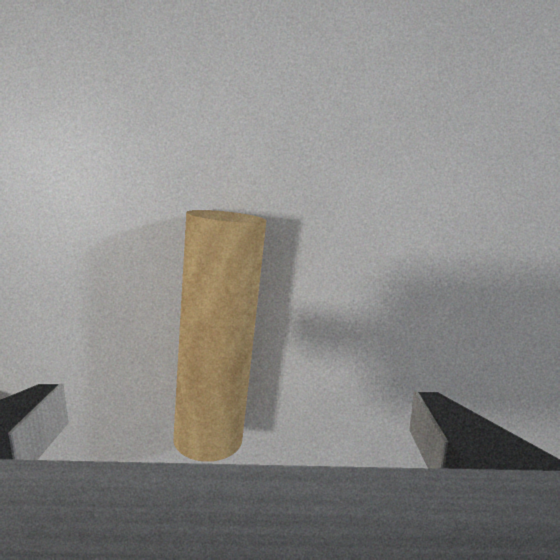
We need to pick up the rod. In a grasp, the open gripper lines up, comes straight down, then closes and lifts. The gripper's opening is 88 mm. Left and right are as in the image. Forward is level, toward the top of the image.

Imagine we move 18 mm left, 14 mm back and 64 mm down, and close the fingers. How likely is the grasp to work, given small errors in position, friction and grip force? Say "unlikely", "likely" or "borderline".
unlikely

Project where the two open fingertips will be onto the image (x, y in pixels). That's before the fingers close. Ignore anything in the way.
(107, 346) and (318, 350)
